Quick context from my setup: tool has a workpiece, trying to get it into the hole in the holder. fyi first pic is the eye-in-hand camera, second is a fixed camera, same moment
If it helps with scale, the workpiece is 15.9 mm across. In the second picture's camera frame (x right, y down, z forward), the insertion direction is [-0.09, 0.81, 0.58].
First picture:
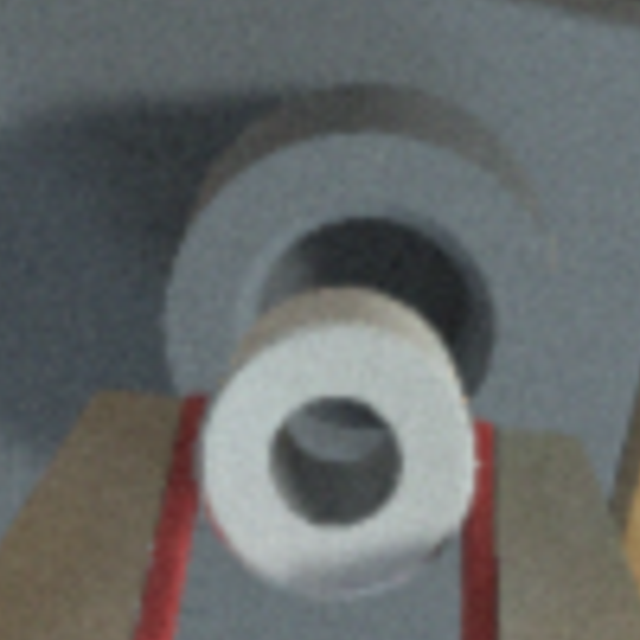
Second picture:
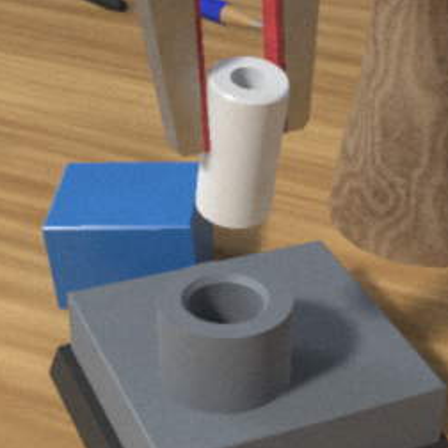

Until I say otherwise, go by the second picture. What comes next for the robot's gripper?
Swing the workpiece's tail end 5° to the left and 9° away from the viewer, pivoting on its leading end. Shift the workpiece 1.6 mm to the left. Then guide it straight in.
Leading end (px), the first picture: (340, 405)
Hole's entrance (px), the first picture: (365, 329)
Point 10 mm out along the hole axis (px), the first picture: (362, 364)
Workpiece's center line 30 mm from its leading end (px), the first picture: (335, 458)
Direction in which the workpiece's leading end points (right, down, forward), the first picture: [-0.06, -0.09, 0.99]
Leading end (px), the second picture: (234, 203)
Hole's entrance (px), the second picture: (225, 298)
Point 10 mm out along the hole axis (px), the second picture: (225, 260)
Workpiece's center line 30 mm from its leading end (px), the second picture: (248, 85)
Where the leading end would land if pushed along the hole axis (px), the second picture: (233, 298)
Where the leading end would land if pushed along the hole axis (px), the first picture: (348, 315)
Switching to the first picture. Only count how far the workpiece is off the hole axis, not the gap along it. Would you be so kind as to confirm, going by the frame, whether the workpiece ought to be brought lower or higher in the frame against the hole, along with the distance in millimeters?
Lower, 1.1 mm
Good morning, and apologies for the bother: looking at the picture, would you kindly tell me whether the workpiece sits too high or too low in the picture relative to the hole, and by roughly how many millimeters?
Too high, by 1.1 mm
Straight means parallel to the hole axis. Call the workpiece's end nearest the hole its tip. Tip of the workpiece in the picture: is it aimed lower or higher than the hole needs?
lower
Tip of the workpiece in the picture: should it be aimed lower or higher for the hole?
higher
